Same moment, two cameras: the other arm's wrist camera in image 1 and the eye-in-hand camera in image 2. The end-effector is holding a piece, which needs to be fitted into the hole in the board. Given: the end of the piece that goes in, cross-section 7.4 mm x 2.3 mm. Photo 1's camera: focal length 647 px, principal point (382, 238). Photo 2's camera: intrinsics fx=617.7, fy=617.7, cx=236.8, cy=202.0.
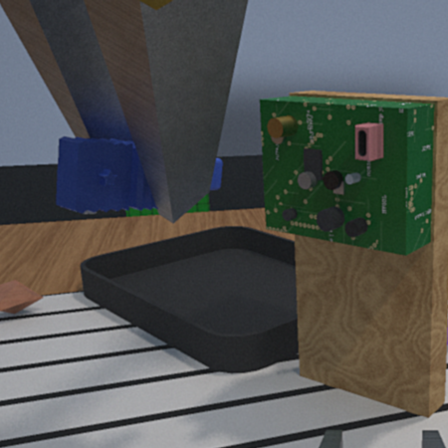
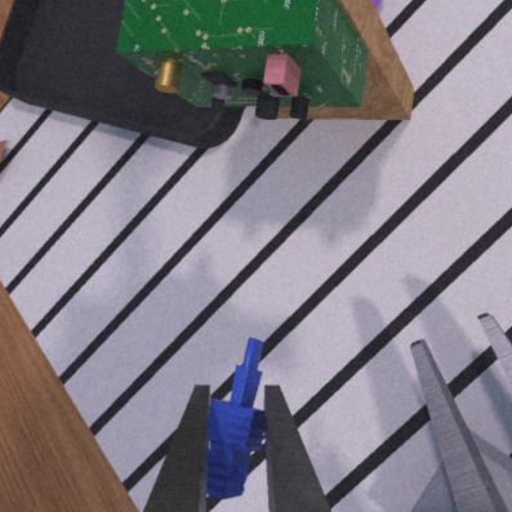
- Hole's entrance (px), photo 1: (362, 143)
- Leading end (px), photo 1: (218, 174)
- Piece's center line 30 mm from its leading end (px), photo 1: (105, 174)
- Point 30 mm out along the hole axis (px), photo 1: (305, 156)
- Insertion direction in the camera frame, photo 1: [0.52, -0.25, 0.82]
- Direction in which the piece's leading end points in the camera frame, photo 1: [0.53, -0.09, 0.84]
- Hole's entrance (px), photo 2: (280, 90)
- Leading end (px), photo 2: (256, 339)
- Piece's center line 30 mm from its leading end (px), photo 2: (229, 459)
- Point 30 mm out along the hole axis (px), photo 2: (265, 194)
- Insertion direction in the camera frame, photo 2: [0.15, -0.98, 0.14]
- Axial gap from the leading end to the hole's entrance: 68.9 mm
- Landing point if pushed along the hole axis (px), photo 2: (291, 88)
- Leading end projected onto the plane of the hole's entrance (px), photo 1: (372, 139)
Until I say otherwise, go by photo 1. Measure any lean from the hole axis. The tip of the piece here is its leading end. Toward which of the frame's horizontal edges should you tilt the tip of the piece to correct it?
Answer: Toward the top edge
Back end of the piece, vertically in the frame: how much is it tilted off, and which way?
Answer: 9°, up
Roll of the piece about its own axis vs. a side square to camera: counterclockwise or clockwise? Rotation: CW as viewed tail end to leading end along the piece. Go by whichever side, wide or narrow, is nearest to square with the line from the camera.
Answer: Clockwise
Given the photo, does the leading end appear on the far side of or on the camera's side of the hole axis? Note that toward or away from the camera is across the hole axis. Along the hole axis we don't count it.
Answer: Camera's side
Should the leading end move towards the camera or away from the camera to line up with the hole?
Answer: Away
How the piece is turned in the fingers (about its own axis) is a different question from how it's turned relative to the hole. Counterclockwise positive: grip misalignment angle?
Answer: +21°
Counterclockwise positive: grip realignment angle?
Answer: -21°
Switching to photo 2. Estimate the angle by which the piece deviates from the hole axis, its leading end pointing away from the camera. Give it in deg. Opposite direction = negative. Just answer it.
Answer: +8
